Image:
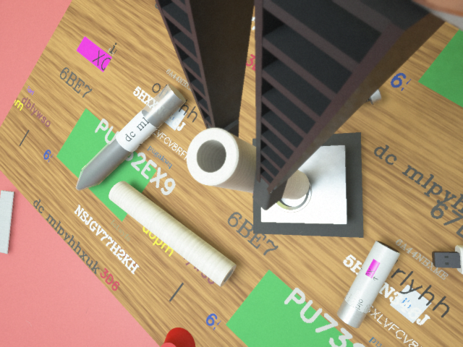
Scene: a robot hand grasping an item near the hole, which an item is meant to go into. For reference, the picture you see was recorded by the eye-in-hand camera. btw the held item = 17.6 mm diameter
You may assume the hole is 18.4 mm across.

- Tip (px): (294, 184)
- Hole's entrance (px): (290, 191)
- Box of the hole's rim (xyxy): [275, 176, 305, 206]
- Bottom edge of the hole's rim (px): (290, 206)
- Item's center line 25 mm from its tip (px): (282, 180)
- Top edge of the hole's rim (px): (290, 176)
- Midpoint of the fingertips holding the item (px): (245, 174)
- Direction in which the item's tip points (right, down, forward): [0.40, 0.11, 0.91]
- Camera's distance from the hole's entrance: 21.2 cm

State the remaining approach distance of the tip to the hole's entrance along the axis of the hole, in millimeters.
Can't tell exactly from nearly end-on: about 3 to 25 mm. A side view would help.
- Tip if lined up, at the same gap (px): (287, 191)

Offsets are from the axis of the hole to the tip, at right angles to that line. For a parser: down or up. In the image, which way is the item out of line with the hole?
up

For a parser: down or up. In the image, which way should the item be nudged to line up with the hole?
down

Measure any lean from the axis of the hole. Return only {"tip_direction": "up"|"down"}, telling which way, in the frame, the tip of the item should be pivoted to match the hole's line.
{"tip_direction": "up"}

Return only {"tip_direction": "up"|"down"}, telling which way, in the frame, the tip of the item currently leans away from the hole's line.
{"tip_direction": "down"}

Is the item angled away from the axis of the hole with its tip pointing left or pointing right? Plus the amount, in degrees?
4° right

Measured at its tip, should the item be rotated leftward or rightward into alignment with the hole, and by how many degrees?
Leftward, 4°
